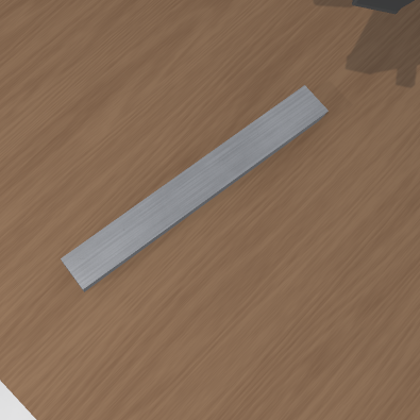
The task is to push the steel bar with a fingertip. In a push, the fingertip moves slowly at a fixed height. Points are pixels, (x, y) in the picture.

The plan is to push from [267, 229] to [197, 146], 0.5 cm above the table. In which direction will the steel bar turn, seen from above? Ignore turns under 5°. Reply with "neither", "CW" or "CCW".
CCW
